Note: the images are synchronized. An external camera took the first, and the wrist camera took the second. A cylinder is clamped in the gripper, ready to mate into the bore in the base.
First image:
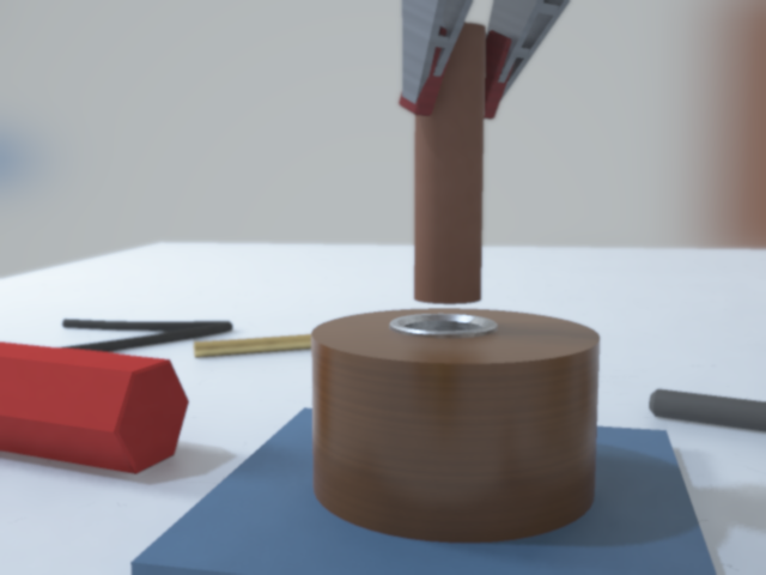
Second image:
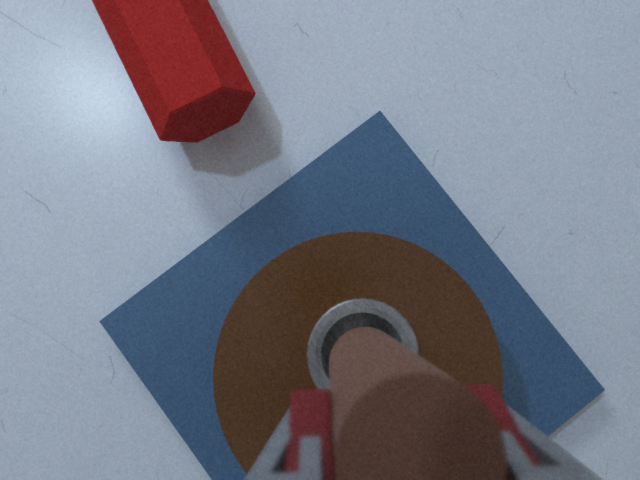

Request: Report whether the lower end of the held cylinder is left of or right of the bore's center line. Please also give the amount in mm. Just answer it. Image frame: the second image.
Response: Right, 0.1 mm
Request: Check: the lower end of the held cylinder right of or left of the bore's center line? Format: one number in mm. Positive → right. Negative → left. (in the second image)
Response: 0.1
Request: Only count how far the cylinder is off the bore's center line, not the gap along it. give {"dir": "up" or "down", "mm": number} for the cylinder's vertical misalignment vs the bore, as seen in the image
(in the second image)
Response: {"dir": "down", "mm": 1.3}
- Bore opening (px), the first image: (443, 322)
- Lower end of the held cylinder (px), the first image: (447, 299)
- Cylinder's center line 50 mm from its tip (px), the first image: (449, 94)
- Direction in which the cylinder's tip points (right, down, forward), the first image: [0.00, 0.99, 0.14]
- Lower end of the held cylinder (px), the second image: (365, 364)
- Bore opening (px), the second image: (363, 355)
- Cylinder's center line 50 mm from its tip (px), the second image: (397, 420)
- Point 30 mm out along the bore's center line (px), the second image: (376, 376)
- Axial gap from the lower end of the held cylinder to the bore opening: 6.0 mm
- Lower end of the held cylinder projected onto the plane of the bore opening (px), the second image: (363, 360)
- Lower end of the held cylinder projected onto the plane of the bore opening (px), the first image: (447, 323)
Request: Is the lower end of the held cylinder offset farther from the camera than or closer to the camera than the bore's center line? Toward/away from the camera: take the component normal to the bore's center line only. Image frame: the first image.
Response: Closer
